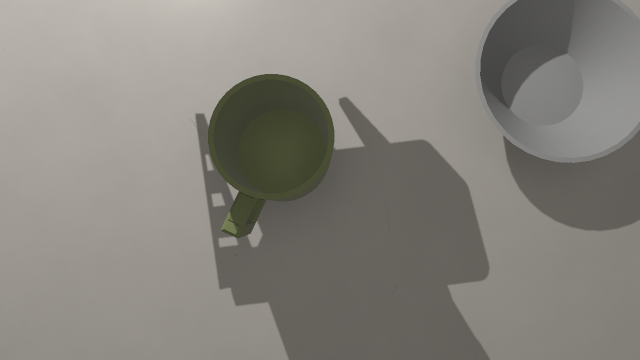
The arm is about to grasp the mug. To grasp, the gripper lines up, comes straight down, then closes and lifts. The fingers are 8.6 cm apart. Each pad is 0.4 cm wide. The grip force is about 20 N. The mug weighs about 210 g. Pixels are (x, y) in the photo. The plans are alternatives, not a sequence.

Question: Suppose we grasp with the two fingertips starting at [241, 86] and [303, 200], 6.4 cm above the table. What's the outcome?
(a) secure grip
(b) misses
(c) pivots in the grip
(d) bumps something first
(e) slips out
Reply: a

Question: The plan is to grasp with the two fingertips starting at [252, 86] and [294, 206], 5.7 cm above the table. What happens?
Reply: It's held firmly, and lifts cleanly.

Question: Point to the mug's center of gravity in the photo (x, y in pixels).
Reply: [274, 155]
